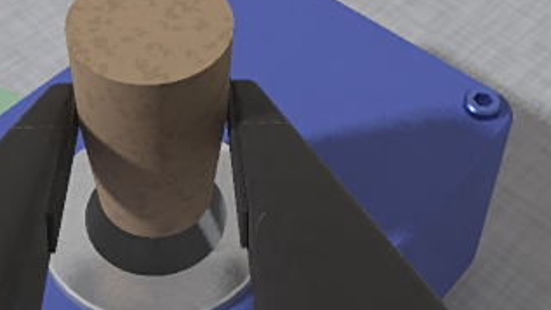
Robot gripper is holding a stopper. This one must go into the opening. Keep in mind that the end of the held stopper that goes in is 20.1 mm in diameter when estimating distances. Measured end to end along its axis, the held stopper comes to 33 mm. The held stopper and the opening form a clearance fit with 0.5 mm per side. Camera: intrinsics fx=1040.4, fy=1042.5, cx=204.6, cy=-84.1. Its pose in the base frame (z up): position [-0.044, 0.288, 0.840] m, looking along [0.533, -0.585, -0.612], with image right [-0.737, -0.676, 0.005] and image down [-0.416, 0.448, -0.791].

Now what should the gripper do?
It's lined up and straight, so slide it straight in.
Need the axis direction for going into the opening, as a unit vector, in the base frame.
[0.00, 0.00, -1.00]
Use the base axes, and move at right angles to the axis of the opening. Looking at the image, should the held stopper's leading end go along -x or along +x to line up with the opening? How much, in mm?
0.2 mm -x
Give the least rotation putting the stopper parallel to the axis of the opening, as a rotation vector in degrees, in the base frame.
[0, 0, 0]
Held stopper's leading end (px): (155, 189)
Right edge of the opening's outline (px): (226, 209)
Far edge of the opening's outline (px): (153, 157)
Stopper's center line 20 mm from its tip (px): (152, 94)
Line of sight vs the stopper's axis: 38 degrees
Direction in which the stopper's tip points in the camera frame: [-0.01, 0.79, 0.61]
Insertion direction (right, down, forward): [0.00, 0.79, 0.61]
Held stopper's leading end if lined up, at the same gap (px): (155, 191)
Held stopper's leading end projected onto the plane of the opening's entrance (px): (156, 211)
